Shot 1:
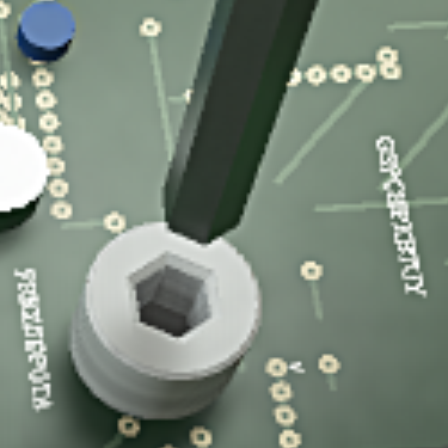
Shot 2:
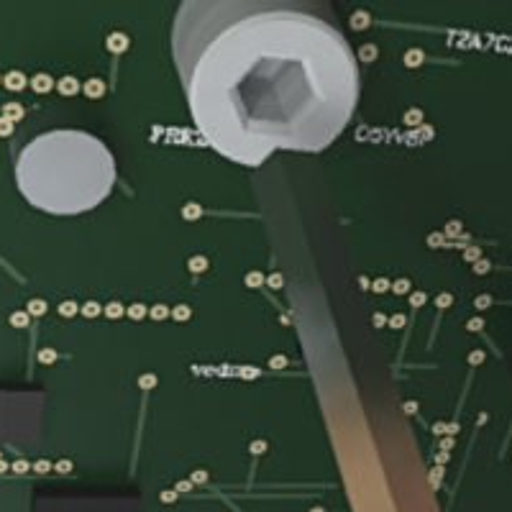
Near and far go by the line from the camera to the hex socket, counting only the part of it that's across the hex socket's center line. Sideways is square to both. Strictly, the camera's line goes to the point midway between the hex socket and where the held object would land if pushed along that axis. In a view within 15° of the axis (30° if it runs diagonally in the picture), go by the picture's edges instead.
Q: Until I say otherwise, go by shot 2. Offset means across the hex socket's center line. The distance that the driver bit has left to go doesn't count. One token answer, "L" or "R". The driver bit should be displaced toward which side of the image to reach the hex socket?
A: R
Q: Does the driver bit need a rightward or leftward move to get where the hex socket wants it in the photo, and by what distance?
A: Rightward, 1 mm
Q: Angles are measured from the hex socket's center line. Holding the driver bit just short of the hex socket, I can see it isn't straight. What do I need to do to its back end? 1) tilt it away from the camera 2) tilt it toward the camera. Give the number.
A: 2
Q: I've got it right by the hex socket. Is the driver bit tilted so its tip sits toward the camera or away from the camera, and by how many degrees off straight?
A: Tip toward the camera, 3°
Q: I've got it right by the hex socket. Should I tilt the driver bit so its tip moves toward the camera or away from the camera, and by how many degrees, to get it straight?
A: Tip away from the camera, 3°
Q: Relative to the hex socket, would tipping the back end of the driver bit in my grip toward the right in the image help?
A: Yes
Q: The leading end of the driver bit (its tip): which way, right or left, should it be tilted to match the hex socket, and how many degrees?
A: Left, 2°
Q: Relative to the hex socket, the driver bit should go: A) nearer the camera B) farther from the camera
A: B
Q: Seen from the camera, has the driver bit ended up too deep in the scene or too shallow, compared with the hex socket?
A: Too shallow
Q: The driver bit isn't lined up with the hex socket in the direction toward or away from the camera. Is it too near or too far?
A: Too near
